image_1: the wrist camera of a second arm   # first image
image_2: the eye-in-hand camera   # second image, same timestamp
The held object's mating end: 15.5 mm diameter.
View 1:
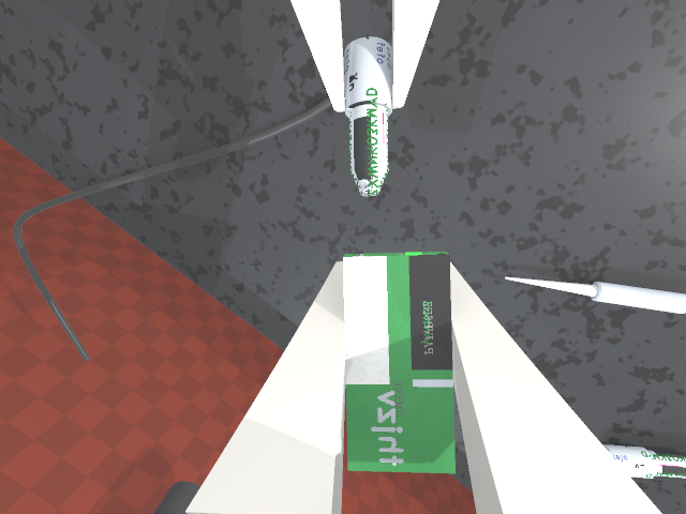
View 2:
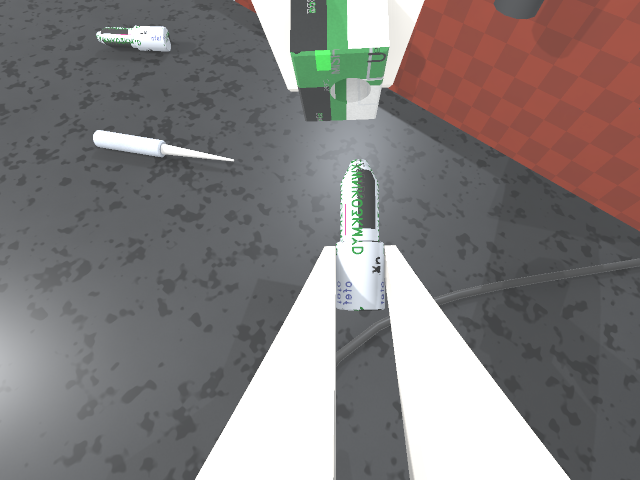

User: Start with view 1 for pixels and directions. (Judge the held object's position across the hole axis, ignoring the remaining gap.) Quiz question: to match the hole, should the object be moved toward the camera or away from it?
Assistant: Toward it

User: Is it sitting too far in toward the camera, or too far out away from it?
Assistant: Too far out away from it

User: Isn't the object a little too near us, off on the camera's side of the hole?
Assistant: No

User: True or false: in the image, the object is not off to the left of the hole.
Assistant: False

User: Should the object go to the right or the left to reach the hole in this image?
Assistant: The right

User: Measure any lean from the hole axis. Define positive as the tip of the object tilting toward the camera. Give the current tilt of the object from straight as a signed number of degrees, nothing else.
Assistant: 2

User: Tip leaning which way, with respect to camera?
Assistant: Toward the camera.
